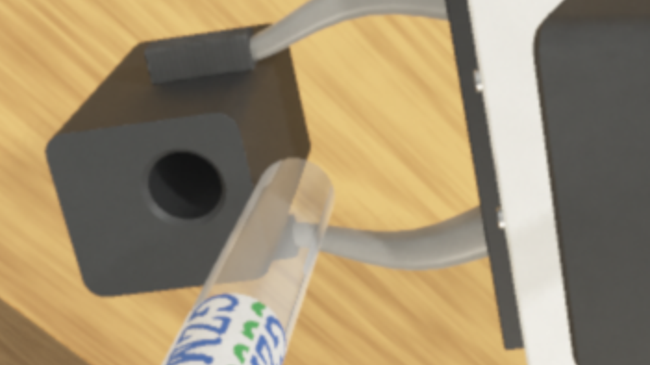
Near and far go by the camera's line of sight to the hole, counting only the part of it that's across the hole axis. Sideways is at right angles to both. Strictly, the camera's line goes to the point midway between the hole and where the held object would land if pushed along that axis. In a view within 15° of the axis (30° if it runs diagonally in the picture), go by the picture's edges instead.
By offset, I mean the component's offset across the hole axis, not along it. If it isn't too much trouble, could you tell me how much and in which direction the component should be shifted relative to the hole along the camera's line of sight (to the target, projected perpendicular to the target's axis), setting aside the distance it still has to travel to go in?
26.5 mm away from the camera
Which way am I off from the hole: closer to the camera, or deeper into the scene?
Closer to the camera.
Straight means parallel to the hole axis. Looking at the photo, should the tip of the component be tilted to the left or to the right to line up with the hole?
To the left.
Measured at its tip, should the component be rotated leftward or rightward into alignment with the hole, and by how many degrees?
Leftward, 2°
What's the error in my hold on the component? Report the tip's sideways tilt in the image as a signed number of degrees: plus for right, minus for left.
2°
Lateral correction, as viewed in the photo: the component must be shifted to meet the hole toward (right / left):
Left
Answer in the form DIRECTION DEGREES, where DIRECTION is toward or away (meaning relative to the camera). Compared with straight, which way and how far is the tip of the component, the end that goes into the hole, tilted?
away 5
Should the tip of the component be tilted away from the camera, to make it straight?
No
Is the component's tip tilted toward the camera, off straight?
No.
